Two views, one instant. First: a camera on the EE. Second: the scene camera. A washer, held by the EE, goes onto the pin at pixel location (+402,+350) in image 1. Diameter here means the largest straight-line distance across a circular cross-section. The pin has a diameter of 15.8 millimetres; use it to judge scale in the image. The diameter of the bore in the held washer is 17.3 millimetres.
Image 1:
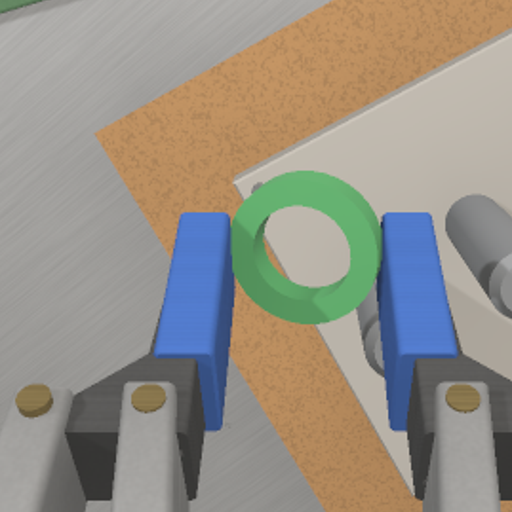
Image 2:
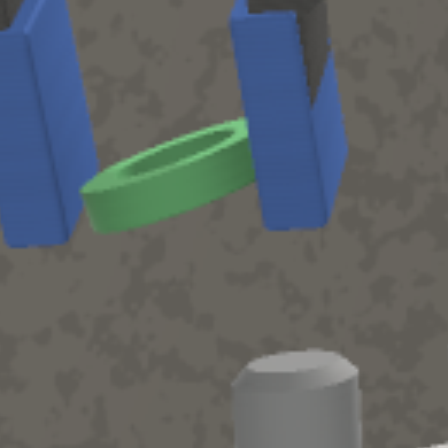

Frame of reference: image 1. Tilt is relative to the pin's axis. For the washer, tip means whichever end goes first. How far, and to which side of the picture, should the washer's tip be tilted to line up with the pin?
16° to the left
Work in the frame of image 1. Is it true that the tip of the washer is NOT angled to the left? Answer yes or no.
yes
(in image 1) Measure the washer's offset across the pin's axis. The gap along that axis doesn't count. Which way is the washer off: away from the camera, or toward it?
toward
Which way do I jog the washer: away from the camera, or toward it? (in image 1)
away
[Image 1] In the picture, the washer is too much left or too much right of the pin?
Too much left
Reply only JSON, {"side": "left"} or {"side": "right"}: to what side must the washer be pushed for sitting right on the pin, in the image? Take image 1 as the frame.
{"side": "right"}
